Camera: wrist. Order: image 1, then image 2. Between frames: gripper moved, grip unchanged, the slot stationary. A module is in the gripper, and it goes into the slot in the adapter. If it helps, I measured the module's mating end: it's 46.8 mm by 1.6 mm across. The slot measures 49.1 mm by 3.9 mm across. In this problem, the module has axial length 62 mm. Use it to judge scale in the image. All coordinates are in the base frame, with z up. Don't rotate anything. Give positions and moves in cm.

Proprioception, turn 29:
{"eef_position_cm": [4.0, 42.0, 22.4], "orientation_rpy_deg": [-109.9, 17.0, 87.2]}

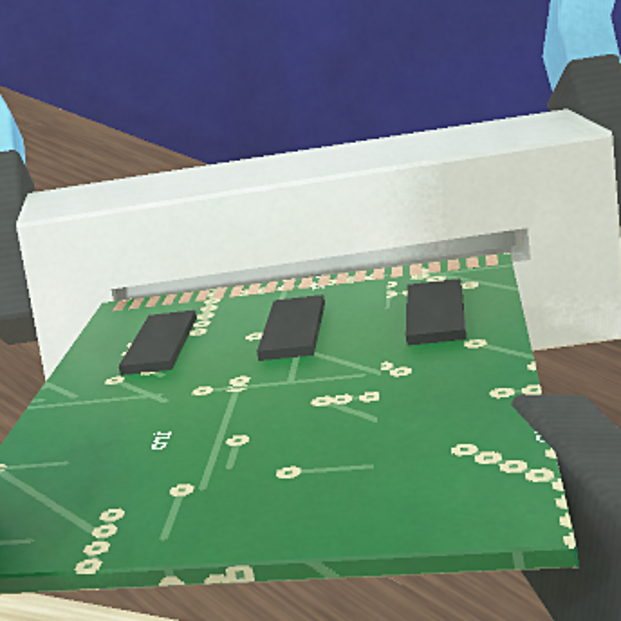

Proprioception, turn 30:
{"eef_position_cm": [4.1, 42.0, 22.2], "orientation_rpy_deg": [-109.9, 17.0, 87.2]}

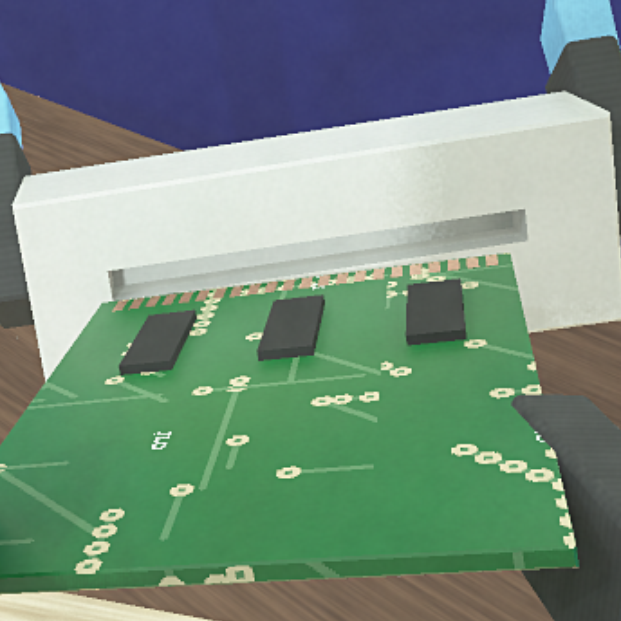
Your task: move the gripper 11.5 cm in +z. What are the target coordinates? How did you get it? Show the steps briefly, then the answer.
Now at [4.1, 42.0, 22.2]
Move by [0.0, 0.0, 11.5]
x: 4.1 + 0.0 = 4.1
y: 42.0 + 0.0 = 42.0
z: 22.2 + 11.5 = 33.7
Answer: [4.1, 42.0, 33.7]
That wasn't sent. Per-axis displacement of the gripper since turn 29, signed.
[0.1, 0.0, -0.2]
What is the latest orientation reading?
[-109.9, 17.0, 87.2]
